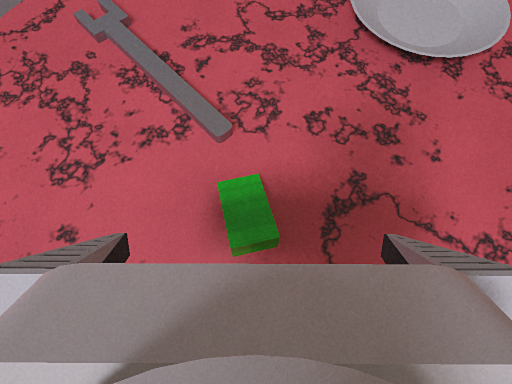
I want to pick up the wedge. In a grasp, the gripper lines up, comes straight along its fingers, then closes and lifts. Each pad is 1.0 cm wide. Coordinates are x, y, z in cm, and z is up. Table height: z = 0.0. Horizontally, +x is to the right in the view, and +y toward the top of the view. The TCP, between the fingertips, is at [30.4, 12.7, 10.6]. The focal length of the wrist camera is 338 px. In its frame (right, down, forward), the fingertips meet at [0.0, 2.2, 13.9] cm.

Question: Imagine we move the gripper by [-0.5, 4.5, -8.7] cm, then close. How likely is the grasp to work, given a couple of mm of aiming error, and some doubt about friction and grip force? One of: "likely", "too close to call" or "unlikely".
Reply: too close to call

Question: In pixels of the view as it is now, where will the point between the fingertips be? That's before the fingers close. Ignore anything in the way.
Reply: [248, 216]
